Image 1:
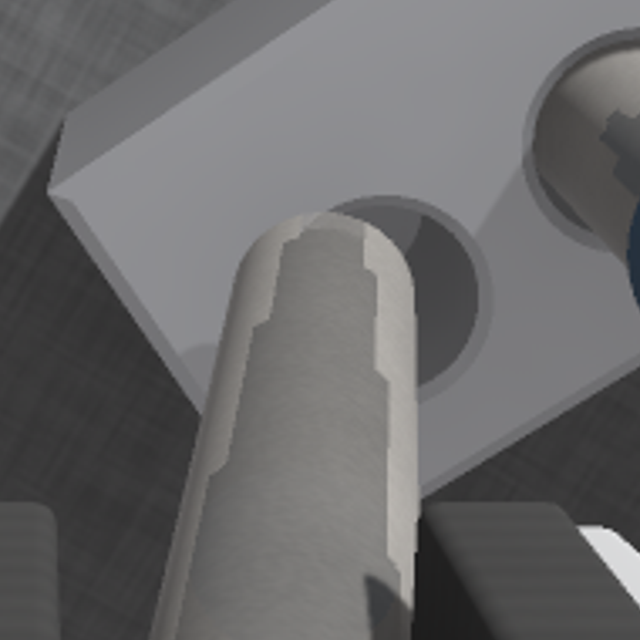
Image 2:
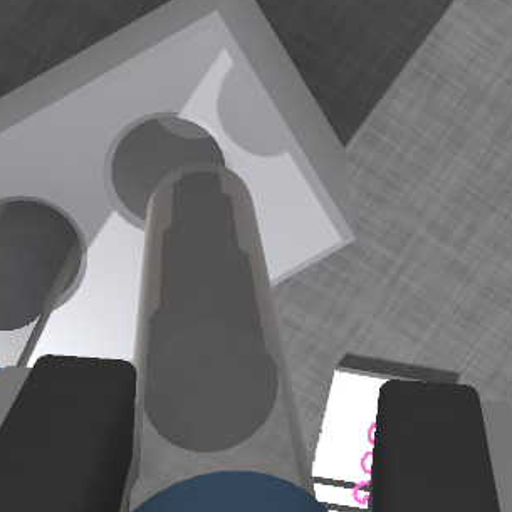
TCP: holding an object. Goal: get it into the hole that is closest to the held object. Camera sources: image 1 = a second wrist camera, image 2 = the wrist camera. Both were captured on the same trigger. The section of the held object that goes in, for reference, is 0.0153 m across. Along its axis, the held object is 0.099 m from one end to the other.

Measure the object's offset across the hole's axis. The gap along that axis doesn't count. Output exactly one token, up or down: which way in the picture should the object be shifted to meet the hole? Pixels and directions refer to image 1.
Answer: down
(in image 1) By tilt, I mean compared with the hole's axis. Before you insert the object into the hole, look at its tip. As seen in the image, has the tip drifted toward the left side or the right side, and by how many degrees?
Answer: The right side, 6 degrees
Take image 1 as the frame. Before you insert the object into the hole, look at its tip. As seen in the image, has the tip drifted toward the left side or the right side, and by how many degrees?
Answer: The right side, 6 degrees
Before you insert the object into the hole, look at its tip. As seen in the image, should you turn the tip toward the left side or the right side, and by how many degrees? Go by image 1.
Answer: The left side, 6 degrees
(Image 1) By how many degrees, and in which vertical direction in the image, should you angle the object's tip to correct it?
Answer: 4° down
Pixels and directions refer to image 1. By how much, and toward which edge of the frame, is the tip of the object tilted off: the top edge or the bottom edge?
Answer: 4° toward the top edge
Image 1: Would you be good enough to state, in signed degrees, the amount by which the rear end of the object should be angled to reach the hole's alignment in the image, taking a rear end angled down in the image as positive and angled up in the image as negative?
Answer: -4°
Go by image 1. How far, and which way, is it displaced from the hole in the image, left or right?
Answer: 5.8 mm left
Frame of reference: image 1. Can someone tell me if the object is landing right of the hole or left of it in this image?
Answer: It's landing left of it.
